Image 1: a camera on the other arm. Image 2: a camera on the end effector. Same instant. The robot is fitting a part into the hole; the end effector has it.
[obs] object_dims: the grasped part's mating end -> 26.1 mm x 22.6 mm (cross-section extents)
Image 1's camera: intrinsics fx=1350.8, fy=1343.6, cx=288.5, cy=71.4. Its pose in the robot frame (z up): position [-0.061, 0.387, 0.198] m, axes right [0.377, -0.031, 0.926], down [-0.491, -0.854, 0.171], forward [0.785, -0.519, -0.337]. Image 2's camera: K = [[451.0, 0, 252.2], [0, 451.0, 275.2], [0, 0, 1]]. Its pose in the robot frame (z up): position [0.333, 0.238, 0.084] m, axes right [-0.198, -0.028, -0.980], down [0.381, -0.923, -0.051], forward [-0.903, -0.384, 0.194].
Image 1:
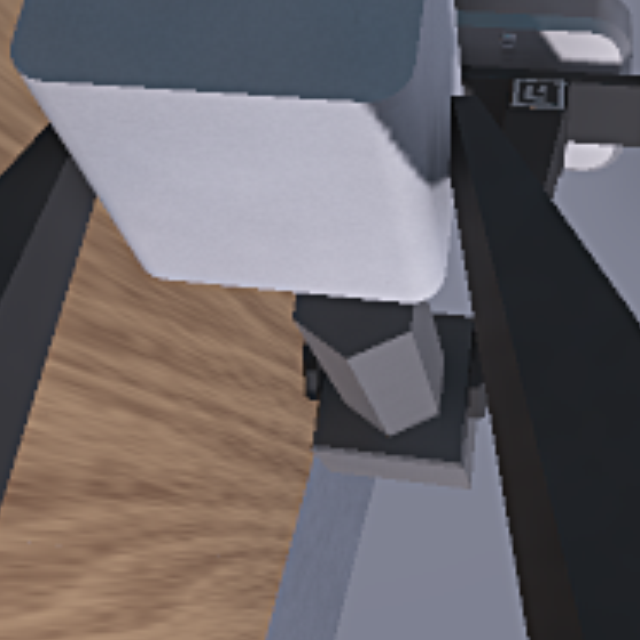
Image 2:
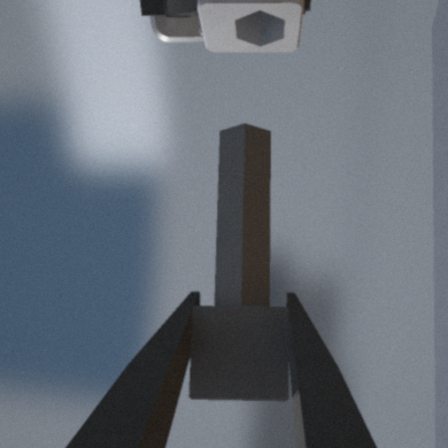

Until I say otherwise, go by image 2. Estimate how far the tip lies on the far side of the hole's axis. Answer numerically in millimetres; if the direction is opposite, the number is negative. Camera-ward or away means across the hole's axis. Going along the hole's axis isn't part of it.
-2.5

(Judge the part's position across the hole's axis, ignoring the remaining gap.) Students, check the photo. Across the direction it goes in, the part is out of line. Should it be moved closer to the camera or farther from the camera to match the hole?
Farther

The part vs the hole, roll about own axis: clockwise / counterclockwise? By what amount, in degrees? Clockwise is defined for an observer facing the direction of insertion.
0 degrees

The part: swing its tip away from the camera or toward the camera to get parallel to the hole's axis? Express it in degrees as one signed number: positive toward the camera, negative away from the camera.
+5

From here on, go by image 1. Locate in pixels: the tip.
[355, 291]

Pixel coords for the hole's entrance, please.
[277, 176]

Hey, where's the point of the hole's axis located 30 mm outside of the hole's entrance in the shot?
[305, 251]

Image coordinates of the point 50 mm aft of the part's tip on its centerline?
[382, 353]

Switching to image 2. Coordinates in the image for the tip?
[245, 138]

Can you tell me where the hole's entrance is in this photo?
[260, 29]

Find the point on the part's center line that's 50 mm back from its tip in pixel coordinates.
[243, 244]

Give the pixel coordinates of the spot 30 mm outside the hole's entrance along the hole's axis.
[259, 90]

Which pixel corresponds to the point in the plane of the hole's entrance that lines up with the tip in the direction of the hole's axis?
[247, 25]

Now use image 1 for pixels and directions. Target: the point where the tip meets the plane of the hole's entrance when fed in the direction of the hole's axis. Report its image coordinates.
[316, 164]
